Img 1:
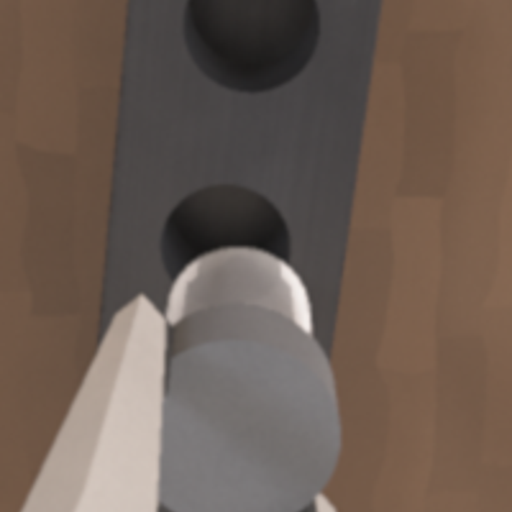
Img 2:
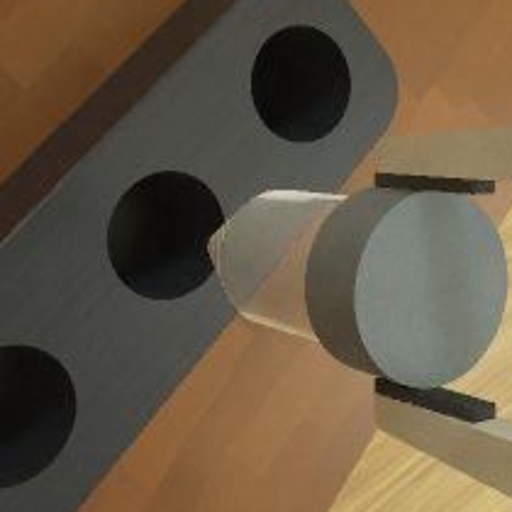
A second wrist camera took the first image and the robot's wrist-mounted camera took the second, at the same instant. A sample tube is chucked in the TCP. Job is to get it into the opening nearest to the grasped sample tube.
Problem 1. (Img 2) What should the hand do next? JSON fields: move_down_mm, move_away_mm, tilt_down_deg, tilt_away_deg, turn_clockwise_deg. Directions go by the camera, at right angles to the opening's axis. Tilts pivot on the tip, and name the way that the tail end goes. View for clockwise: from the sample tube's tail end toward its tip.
{"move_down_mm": 0.0, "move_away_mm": -2.9, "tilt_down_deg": 0, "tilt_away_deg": 0, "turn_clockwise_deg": 0}
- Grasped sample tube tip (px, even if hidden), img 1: [239, 270]
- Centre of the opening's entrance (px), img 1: [225, 247]
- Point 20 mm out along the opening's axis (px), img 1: [223, 288]
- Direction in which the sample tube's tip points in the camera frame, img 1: [0.02, -0.27, 0.96]
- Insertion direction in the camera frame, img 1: [0.02, -0.27, 0.96]
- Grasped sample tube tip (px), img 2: [221, 246]
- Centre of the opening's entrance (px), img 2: [168, 235]
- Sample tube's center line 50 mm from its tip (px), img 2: [401, 281]
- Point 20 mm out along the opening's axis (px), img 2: [221, 245]
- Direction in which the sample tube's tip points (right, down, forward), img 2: [-0.60, 0.01, 0.80]
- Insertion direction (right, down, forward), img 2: [-0.60, 0.01, 0.80]
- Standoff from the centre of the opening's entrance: 14.7 mm
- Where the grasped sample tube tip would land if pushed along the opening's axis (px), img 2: [182, 238]
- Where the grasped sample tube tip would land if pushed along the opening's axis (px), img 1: [240, 240]
